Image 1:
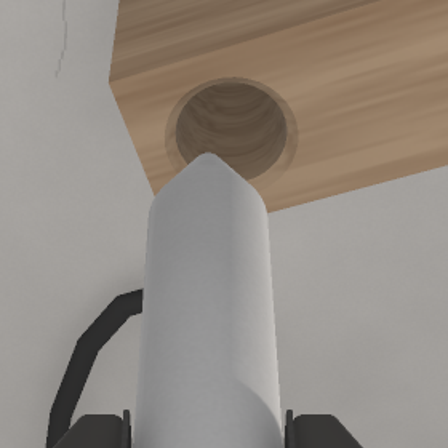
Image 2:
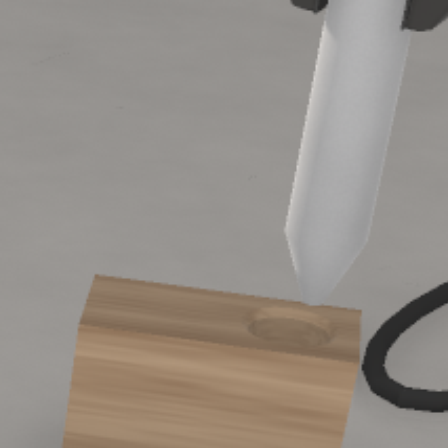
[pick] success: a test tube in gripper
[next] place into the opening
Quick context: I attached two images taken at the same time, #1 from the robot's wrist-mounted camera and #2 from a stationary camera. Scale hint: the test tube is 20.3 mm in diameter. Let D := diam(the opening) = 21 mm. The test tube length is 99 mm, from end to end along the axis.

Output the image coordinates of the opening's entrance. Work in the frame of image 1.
(231, 139)
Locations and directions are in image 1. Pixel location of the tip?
(207, 165)
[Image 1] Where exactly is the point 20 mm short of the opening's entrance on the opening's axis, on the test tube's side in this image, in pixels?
(233, 198)
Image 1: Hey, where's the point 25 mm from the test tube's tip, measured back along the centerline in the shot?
(207, 244)
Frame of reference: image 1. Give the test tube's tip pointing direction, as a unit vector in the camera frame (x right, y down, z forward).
[0.00, -0.70, 0.72]
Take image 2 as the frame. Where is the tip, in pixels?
(312, 301)
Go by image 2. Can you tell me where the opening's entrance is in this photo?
(290, 326)
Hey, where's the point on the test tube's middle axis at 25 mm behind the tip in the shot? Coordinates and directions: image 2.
(331, 209)
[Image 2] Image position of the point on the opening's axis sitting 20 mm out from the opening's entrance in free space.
(304, 254)
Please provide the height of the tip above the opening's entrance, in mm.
8
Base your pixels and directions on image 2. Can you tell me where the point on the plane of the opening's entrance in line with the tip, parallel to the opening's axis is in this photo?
(307, 329)
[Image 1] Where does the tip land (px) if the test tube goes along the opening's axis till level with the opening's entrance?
(207, 143)
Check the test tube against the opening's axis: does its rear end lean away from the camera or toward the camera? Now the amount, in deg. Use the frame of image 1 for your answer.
0.0°
